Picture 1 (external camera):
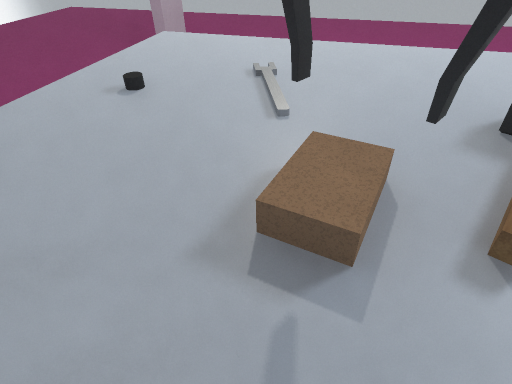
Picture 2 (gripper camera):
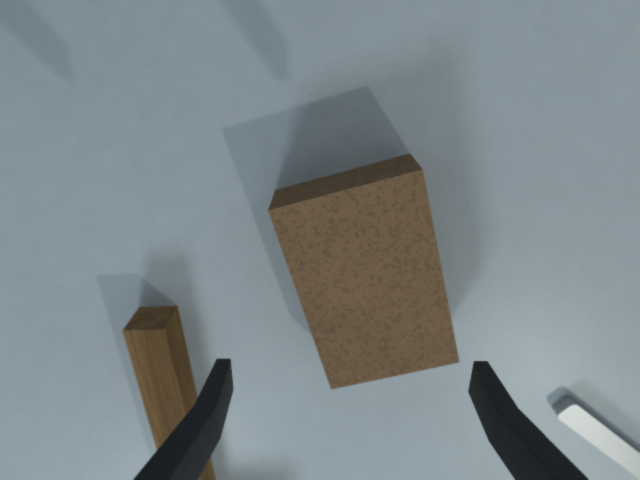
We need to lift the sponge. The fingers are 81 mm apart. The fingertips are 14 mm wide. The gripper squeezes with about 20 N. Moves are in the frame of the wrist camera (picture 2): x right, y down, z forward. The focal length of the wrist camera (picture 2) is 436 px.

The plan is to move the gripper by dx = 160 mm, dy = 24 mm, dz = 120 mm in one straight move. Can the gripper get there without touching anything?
No

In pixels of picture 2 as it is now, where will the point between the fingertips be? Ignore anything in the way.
[596, 353]

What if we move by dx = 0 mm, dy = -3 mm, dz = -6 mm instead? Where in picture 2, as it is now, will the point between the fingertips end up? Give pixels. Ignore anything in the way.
[352, 371]

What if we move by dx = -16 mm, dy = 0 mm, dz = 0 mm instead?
[303, 375]

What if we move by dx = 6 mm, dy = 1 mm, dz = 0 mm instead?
[370, 378]

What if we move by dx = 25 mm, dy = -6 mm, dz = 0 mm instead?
[424, 359]
